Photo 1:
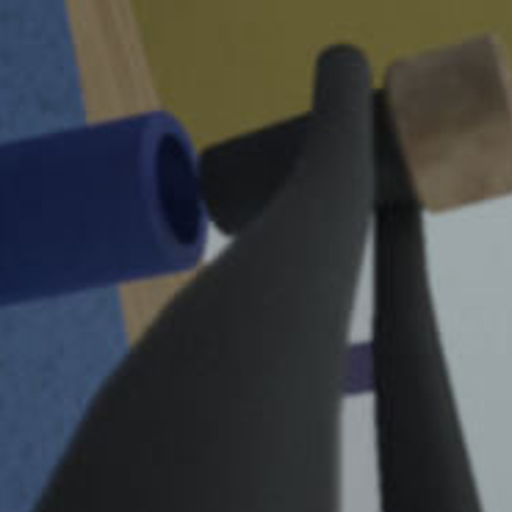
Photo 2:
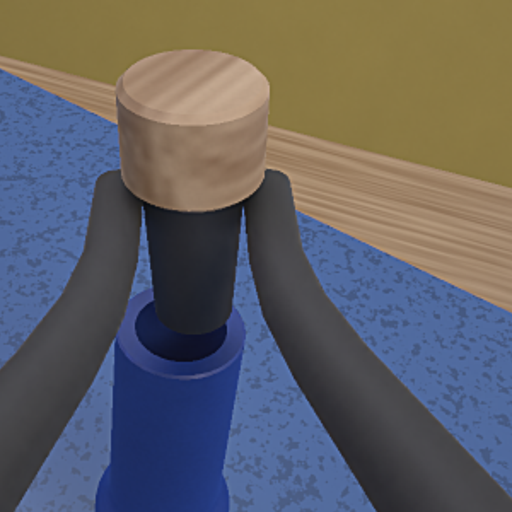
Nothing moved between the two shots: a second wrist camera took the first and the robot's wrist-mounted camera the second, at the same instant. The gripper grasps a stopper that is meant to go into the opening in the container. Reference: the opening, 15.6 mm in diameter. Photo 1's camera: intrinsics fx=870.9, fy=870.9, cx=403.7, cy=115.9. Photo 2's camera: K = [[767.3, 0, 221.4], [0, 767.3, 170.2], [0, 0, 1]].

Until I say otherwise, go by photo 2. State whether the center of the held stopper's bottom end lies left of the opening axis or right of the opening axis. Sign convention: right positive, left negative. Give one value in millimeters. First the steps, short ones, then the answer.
Tip at (193,306), opening at (181,326)
Gap along the axis ≈ 5.0 mm
Pushed straight in, it lands at (191,327)
Its miss has a component of 10.1 px right
Scale that way ≈ 5.93 px/mm
Offset = 10.1 / 5.93 = 1.7 mm
Final answer: 1.7
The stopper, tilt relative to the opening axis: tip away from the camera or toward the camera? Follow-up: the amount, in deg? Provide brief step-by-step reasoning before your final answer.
If it were straight, the stopper would be seen about 46° from end-on
It's seen about 46° from end-on
Its back end leans 46 - 46 = 0°
Final answer: 0°
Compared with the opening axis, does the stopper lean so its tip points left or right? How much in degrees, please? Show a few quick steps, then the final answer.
Tip at (193,306)
30 mm back along its center line: (193,153)
If it were straight, that would be at (211,153)
The difference has a component of 18.1 px left
At about 6.97 px/mm, that's 18.1 / 6.97 = 2.6 mm
Its back end leans asin(2.6 / 30) = 5° that way, so its tip points right
Final answer: 5° right
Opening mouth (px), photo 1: (179,189)
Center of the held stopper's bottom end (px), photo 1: (218,191)
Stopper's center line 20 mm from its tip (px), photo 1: (358,153)
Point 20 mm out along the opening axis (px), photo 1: (323,159)
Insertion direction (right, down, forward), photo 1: [-0.98, 0.20, 0.09]
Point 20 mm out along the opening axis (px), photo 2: (191,234)
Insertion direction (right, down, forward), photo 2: [-0.10, 0.83, 0.55]
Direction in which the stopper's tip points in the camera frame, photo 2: [-0.02, 0.83, 0.56]
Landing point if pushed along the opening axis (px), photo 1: (183,199)
